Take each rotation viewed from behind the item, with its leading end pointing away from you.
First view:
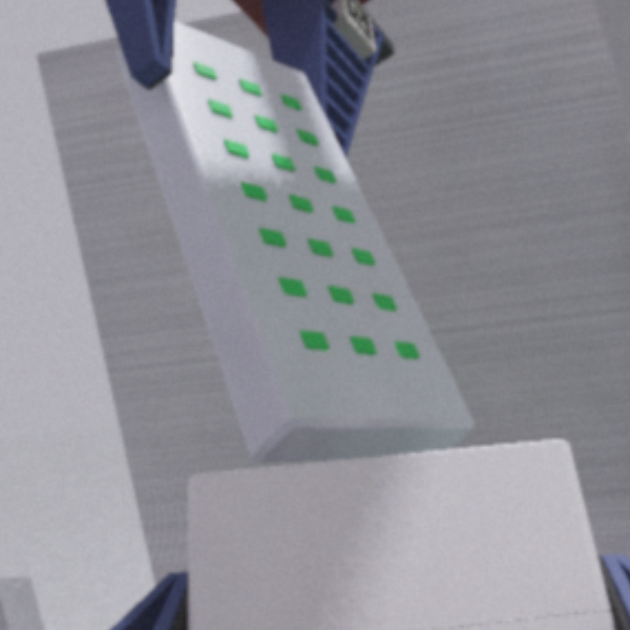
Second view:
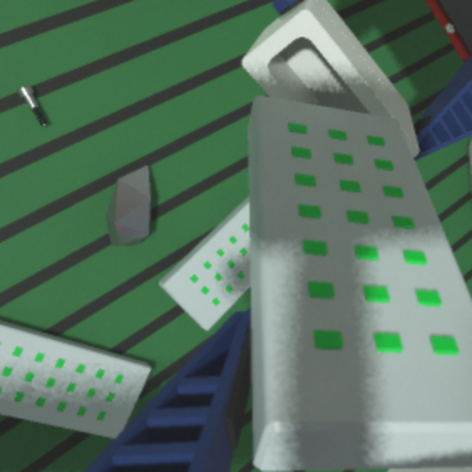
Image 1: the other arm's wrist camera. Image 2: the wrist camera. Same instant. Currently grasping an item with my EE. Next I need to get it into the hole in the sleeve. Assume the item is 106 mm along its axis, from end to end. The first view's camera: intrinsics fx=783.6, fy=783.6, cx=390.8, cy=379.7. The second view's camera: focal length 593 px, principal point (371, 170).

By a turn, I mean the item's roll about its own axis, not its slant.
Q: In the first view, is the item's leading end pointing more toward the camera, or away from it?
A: toward
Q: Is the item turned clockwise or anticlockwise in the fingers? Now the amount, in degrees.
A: 19° clockwise
